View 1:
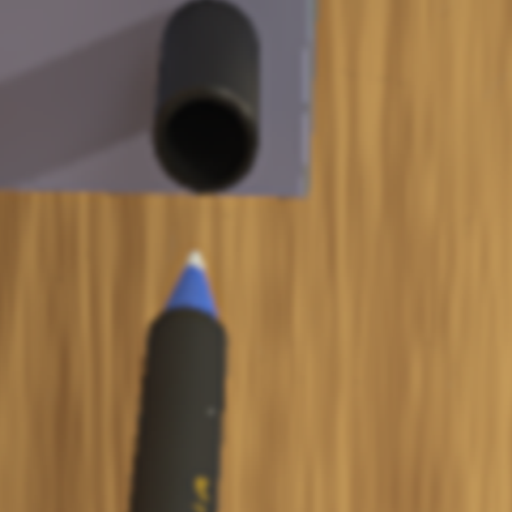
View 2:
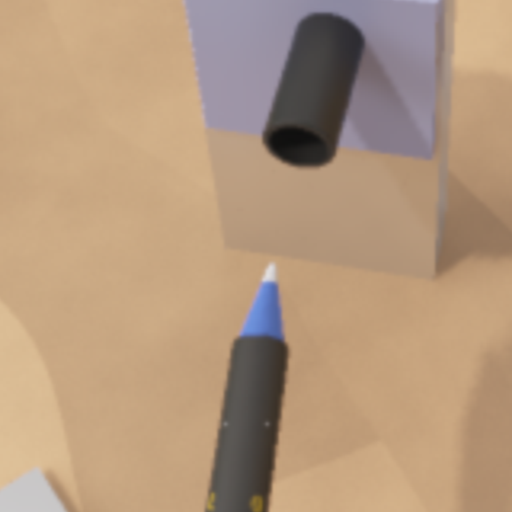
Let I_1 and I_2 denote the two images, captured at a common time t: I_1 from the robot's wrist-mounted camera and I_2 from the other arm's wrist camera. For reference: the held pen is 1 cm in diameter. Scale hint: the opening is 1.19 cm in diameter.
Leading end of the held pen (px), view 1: [195, 254]
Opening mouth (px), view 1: [205, 142]
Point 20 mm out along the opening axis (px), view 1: [202, 217]
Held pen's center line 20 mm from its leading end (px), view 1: [186, 359]
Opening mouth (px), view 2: [298, 146]
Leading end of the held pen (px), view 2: [272, 264]
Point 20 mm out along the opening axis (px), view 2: [273, 231]
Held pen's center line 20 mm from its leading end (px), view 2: [258, 365]
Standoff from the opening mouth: 26.7 mm
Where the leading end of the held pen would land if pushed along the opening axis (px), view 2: [305, 149]
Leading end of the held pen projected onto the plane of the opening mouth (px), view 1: [200, 153]
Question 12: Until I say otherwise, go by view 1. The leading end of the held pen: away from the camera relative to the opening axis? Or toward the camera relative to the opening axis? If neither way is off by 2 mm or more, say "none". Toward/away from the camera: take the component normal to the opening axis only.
none
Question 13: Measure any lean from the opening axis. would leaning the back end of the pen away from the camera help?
no
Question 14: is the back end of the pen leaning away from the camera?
yes
